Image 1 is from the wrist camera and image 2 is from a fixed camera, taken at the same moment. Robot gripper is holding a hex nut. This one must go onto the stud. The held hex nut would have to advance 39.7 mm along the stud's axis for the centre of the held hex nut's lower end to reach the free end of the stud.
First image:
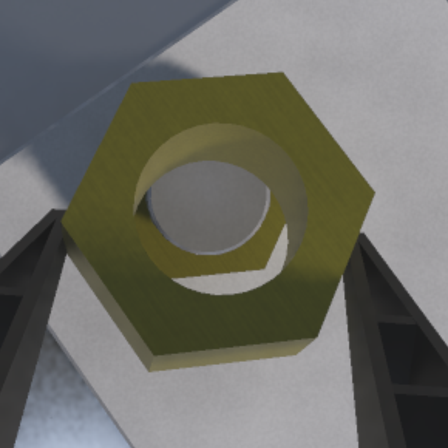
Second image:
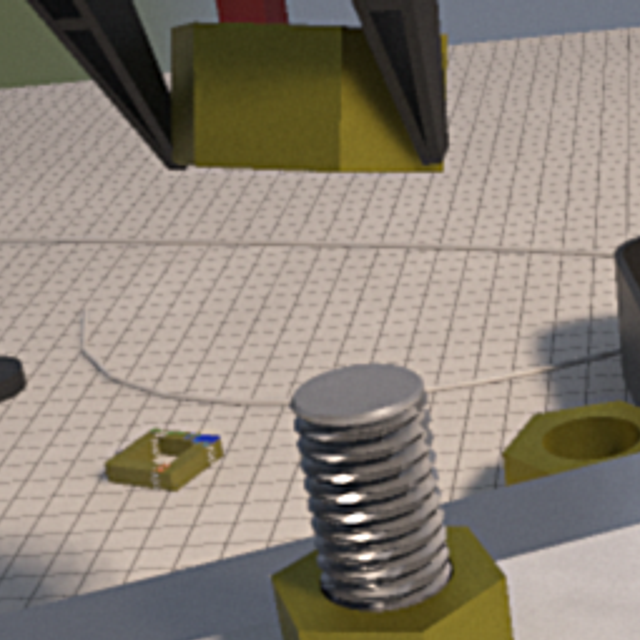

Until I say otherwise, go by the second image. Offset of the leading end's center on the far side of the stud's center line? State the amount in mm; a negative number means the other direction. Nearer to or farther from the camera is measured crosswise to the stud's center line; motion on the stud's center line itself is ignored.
-4.3

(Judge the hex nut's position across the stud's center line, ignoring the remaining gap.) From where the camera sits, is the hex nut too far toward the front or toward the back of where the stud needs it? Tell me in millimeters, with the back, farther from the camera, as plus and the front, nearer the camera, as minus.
-4.3 mm

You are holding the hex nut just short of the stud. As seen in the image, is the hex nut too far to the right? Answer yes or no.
No

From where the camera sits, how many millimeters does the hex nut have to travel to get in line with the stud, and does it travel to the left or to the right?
2.5 mm, to the right

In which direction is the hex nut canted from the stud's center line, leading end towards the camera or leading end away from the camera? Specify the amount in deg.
14 degrees towards

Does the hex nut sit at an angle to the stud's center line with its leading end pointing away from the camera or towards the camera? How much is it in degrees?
14 degrees towards

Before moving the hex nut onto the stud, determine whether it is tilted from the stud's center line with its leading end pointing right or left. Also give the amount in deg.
10 degrees left

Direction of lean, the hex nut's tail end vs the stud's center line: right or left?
Right
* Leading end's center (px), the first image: (209, 237)
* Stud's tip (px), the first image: (209, 193)
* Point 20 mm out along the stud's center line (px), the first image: (211, 198)
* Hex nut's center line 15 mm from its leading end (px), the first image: (218, 215)
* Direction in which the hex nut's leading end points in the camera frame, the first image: [-0.15, 0.37, 0.92]
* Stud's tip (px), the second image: (356, 388)
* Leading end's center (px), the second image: (306, 168)
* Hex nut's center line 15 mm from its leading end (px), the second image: (306, 67)
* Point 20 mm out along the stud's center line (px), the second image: (339, 276)
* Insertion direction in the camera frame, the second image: [0.11, 0.86, 0.50]
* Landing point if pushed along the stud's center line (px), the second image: (343, 400)
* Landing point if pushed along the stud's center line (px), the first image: (205, 220)

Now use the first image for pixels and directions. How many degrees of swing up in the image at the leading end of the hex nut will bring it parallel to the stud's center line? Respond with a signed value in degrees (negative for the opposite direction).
16

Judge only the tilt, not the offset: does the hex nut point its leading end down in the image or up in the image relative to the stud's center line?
Down
